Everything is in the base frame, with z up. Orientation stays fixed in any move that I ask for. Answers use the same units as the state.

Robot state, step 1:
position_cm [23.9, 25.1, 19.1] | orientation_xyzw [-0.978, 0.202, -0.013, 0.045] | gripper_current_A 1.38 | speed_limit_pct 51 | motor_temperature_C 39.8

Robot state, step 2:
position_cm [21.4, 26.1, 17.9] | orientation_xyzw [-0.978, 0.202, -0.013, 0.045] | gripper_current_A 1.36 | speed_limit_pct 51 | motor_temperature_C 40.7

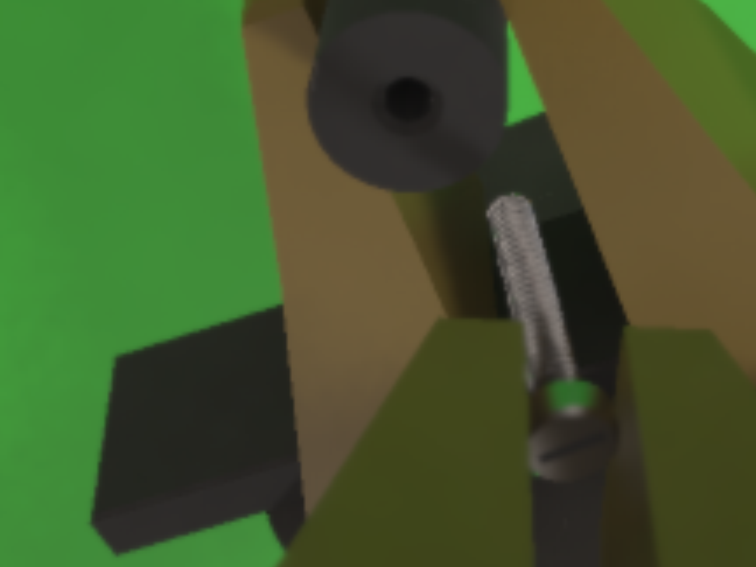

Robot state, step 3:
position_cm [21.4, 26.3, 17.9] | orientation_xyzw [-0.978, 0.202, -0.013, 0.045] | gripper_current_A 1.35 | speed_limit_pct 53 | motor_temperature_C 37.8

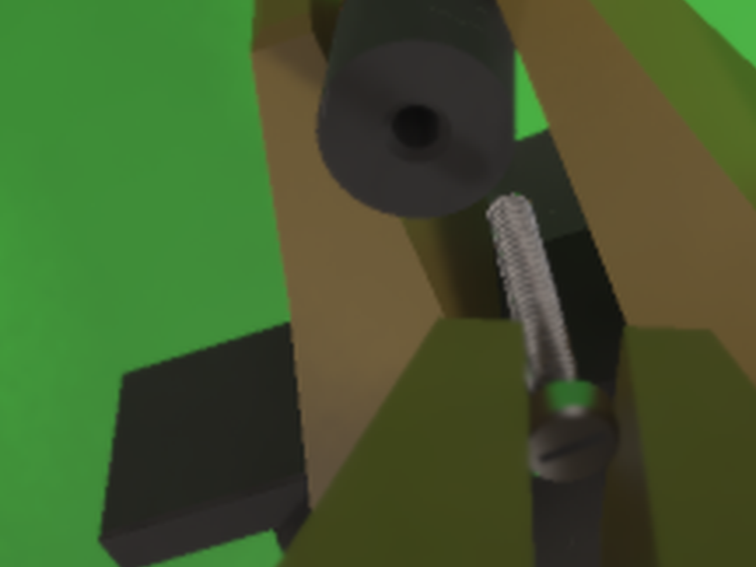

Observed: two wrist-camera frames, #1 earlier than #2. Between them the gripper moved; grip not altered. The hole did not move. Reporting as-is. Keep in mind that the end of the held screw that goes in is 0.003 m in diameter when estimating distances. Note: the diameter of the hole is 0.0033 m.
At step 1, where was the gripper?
[23.9, 25.1, 19.1]
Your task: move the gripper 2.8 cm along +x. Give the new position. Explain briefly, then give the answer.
Now at [21.4, 26.3, 17.9]
Move by [2.8, 0.0, 0.0]
x: 21.4 + 2.8 = 24.2
y: 26.3 + 0.0 = 26.3
z: 17.9 + 0.0 = 17.9
Final answer: [24.2, 26.3, 17.9]
